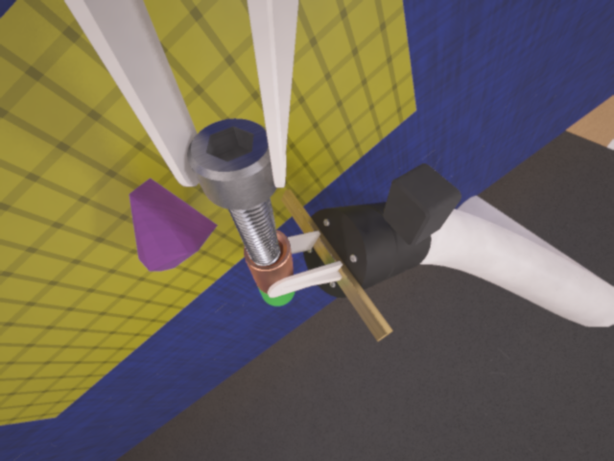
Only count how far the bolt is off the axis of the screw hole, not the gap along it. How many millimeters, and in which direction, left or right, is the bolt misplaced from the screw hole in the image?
1.7 mm, left
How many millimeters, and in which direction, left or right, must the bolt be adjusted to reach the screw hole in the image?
1.7 mm, right
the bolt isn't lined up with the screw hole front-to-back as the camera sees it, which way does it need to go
back, away from the camera
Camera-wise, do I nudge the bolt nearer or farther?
farther
